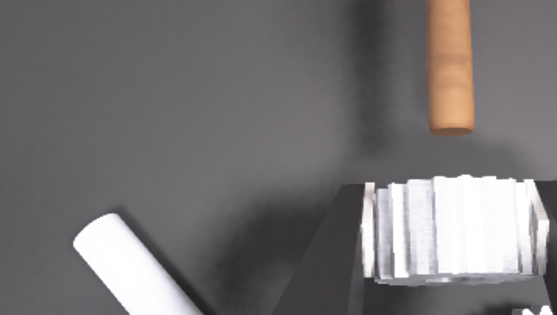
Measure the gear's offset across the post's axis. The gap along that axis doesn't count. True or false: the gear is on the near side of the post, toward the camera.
True
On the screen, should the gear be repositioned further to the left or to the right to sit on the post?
It should be repositioned further to the right.
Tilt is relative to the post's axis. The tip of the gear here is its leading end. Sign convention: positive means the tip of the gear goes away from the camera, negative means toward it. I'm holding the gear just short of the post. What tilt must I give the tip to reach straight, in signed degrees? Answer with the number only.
-3.0
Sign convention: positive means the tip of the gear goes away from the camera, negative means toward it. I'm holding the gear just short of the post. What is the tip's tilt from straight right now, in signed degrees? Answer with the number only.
3.0
